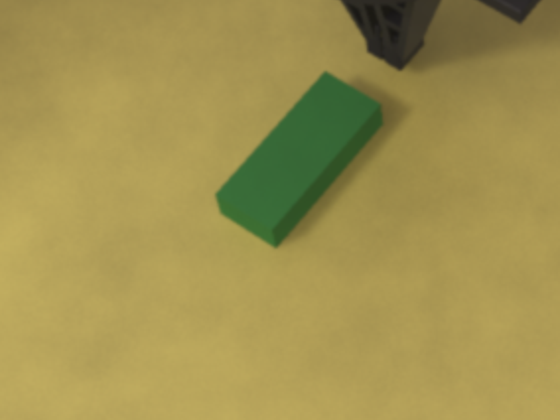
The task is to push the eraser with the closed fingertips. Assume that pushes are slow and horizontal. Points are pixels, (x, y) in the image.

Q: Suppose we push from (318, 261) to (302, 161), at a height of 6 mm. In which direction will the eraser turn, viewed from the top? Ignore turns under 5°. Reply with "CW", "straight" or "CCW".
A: CW
